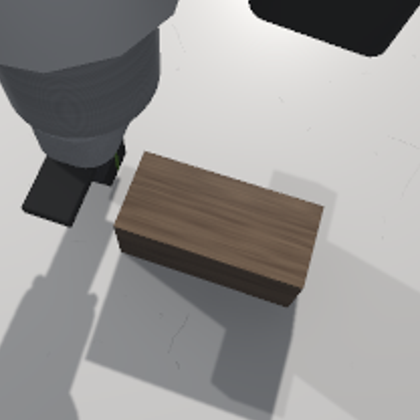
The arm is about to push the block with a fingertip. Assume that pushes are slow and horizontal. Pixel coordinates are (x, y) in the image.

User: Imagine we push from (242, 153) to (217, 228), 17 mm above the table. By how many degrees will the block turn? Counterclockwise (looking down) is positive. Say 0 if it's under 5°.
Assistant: 0
